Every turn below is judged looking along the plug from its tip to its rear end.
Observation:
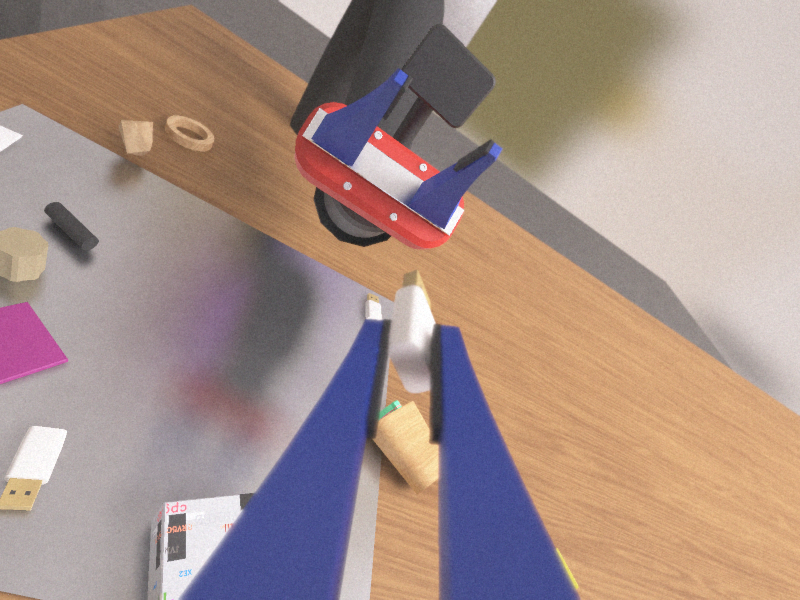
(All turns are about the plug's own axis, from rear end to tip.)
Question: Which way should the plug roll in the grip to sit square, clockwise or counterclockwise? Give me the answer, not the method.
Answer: Counterclockwise
